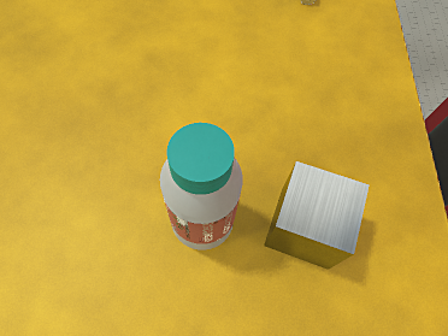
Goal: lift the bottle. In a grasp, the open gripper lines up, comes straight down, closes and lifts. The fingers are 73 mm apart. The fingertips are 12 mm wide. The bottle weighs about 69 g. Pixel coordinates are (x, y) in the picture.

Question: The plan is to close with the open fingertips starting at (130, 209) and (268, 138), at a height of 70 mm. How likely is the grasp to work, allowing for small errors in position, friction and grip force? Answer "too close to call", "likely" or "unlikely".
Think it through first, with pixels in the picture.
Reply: Way in: clear.
The fingers overlap it by 19 mm from their tips.
Width at the pads: 31 mm
Once gripped, the pads press on it about 30° from head-on.
Weight: about 69 g
Center of mass: (201, 195), 1 mm horizontally from the middle of where it's gripped
The pads can hold that.
Answer: likely
